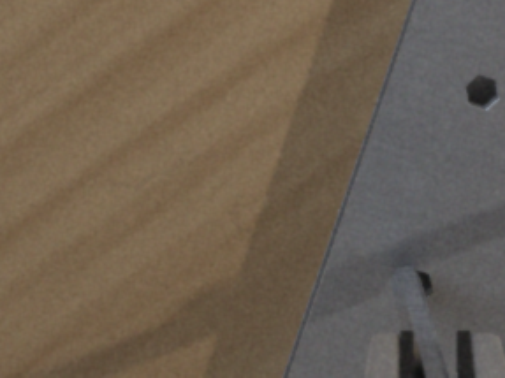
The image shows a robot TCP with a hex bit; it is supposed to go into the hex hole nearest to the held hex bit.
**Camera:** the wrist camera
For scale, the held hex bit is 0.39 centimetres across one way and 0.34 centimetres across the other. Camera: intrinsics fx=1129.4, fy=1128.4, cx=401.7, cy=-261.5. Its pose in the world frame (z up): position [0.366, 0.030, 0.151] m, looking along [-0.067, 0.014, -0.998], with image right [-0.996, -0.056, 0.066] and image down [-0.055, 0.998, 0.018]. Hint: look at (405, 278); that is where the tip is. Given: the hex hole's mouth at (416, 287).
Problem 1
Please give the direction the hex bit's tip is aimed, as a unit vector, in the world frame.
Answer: [0.07, -0.01, -1.00]
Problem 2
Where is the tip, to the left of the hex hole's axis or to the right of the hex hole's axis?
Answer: left
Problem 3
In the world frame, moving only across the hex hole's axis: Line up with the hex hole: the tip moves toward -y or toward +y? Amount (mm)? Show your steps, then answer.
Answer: Move to the right ≈ 1.2 mm, along [-0.98, -0.20, 0.00]
Move away from the viewer ≈ 2.4 mm, along [-0.20, 0.98, 0.00]
y: 1.2 × -0.2 + 2.4 × 0.98 = 2.1 mm
Final answer: +y, 2.1 mm
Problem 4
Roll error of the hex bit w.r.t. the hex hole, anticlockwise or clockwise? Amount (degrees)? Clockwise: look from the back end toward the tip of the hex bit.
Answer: anticlockwise, 19 deg
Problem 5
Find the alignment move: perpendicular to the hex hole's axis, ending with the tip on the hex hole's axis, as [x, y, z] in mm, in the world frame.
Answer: [-1.7, 2.1, 0.0]
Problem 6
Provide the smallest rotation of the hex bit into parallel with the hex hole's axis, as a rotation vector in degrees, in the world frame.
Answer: [1, 4, 0]
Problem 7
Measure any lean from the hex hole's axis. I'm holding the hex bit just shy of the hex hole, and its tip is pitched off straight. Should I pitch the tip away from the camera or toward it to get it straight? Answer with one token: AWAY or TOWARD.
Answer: AWAY
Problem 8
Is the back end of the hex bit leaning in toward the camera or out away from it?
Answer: away
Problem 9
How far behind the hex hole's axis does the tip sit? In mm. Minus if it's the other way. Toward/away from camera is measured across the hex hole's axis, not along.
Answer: -2.4
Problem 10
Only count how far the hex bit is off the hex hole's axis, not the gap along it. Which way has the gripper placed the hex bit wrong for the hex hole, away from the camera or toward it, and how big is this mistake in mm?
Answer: Toward the camera, 2.4 mm.
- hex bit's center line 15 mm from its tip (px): (422, 345)
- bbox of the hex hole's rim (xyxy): [399, 270, 432, 303]
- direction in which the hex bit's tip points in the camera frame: [-0.13, -0.04, 0.99]
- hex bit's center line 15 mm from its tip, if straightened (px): (414, 343)
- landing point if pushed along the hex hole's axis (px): (404, 270)
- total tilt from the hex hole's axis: 4 deg
